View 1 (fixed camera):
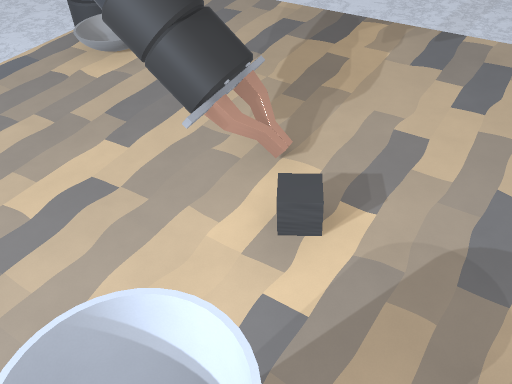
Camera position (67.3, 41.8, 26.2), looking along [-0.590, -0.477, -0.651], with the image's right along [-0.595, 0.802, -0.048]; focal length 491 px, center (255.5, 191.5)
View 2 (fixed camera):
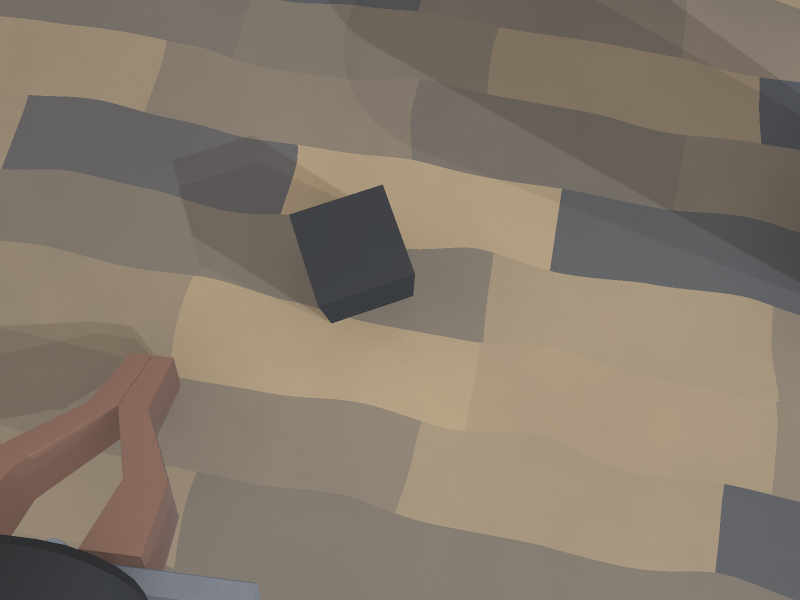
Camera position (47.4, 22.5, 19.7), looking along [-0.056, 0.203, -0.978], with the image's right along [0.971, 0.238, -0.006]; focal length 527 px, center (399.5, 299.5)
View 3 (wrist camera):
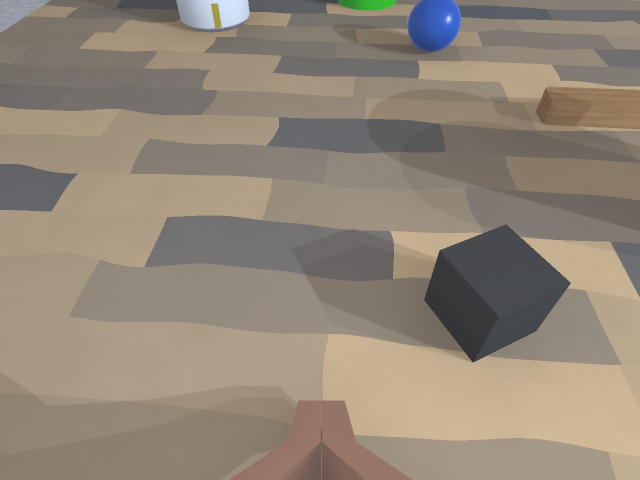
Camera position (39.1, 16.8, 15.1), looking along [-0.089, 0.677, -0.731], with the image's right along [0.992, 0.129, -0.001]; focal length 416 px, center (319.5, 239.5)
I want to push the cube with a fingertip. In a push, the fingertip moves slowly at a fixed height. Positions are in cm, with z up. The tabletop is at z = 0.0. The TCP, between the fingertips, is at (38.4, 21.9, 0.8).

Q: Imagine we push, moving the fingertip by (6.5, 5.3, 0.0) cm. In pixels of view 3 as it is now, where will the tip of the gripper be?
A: (494, 309)

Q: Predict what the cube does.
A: It slides, and turns counterclockwise by about 30° (seen from above).

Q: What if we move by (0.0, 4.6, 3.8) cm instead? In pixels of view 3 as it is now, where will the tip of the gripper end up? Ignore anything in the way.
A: (338, 244)
